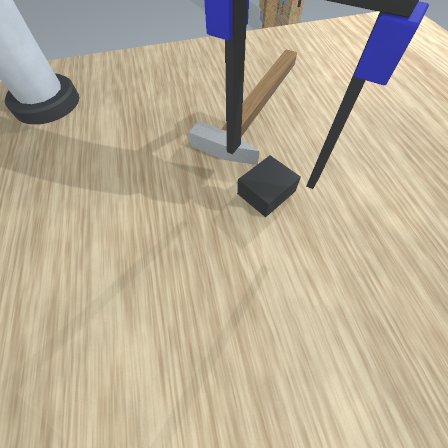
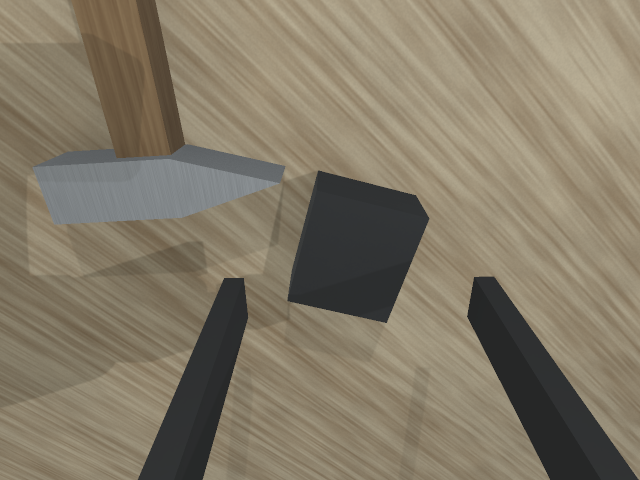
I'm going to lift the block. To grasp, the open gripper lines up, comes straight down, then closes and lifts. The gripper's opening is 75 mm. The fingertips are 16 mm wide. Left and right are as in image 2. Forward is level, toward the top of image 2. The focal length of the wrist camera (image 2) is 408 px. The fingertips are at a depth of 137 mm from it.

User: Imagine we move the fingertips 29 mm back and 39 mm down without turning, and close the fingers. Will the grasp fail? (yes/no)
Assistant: yes

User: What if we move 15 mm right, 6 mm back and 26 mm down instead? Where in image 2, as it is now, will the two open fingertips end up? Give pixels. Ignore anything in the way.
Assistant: (295, 273) and (483, 272)

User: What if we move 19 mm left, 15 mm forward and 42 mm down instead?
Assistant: (215, 209) and (396, 207)

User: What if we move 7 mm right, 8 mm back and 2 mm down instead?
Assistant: (268, 313) and (483, 312)

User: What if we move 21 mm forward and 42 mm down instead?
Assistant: (260, 196) and (445, 194)

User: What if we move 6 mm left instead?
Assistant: (229, 297) and (452, 296)

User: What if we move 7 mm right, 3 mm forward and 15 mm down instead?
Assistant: (270, 266) and (476, 265)

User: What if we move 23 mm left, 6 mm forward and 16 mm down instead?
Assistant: (190, 259) and (396, 257)
